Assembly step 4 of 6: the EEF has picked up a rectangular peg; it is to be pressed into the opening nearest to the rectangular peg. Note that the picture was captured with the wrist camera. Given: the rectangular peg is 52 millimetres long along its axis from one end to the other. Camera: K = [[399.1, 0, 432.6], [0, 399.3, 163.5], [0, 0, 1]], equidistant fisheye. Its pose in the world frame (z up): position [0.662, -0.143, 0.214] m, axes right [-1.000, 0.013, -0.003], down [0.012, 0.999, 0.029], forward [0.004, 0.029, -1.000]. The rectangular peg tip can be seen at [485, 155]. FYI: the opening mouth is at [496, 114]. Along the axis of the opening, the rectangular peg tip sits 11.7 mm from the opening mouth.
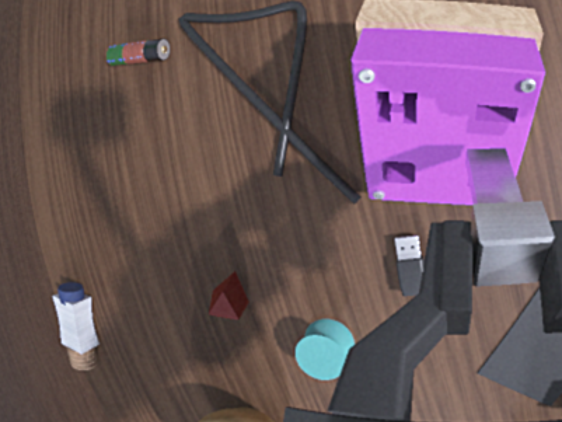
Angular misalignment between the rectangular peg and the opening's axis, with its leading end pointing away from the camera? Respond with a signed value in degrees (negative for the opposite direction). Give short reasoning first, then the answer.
If it were straight, the rectangular peg would be seen about 47° from end-on
It's seen about 38° from end-on
Its tail end leans 47 - 38 = 9° toward the camera, so its leading end points away from the camera
So: 9
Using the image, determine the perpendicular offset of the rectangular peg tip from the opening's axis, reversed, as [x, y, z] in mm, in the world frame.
[-3.9, -7.4, 8.2]
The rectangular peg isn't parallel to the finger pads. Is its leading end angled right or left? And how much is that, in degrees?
left, 6°
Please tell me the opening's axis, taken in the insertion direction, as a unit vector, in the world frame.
[-0.05, -0.73, -0.68]
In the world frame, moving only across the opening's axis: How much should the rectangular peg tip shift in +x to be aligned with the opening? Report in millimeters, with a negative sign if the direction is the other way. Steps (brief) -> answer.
Move right ≈ 5.5 mm, along [-0.99, -0.07, 0.14]
Move away from the camera ≈ -10.4 mm, along [-0.15, 0.68, -0.72]
x: 5.5 × -0.99 + -10.4 × -0.15 = -3.9 mm
So: -3.9
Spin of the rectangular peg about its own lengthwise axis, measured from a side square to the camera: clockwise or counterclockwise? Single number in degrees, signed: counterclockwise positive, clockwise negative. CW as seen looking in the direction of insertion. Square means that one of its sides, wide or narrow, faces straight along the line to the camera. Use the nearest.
-17
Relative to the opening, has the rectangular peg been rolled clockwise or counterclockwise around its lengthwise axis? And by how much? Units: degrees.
counterclockwise, 1°
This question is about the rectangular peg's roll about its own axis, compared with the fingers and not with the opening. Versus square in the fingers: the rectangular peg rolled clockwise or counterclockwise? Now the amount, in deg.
clockwise, 2°
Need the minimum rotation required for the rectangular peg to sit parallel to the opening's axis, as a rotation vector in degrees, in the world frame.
[-10, 4, -4]
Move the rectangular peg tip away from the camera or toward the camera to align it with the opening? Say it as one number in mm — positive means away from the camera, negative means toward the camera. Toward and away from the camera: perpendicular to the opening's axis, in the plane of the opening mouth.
-10.4
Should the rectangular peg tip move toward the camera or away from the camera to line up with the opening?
toward
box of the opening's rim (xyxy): [474, 104, 518, 123]
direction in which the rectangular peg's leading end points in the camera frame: [-0.05, -0.62, 0.79]
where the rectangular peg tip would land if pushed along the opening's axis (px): [484, 134]
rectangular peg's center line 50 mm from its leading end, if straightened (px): [491, 276]
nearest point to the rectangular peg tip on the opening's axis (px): [498, 135]
